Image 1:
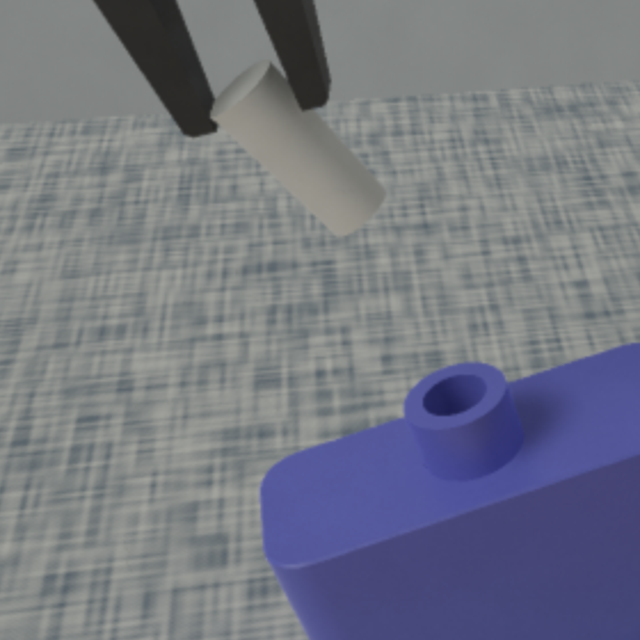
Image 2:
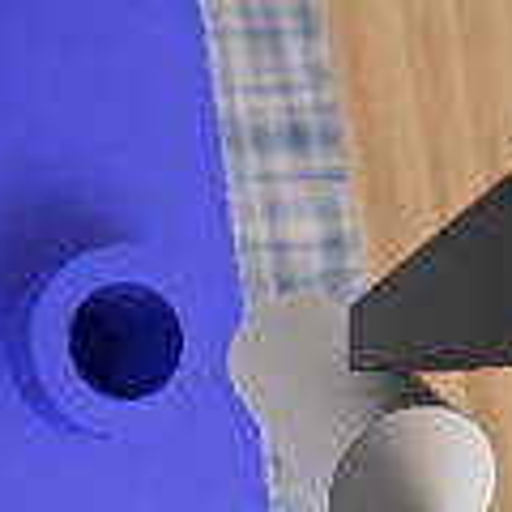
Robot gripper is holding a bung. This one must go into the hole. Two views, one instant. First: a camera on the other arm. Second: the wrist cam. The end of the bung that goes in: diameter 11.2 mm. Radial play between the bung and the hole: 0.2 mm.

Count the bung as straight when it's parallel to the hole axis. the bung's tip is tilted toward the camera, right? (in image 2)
no
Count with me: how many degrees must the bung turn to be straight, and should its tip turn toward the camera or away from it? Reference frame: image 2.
5.2 degrees, toward the camera.
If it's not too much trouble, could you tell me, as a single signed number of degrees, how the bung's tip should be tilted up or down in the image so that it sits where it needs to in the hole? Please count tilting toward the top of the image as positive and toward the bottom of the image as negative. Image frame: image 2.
-22.6°
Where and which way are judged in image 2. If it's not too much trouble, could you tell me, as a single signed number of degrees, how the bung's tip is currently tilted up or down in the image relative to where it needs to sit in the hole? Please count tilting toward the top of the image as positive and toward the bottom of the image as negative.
+22.6°
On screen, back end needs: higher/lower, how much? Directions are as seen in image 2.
Higher, 22.6°
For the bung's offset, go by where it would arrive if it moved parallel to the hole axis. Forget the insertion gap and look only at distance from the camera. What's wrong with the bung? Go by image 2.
Too far from the camera.
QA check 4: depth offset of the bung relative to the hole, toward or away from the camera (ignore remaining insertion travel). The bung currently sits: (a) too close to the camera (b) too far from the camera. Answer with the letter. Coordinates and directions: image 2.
b
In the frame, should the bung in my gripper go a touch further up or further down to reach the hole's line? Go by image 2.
up
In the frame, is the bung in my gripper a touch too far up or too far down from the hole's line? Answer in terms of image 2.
down
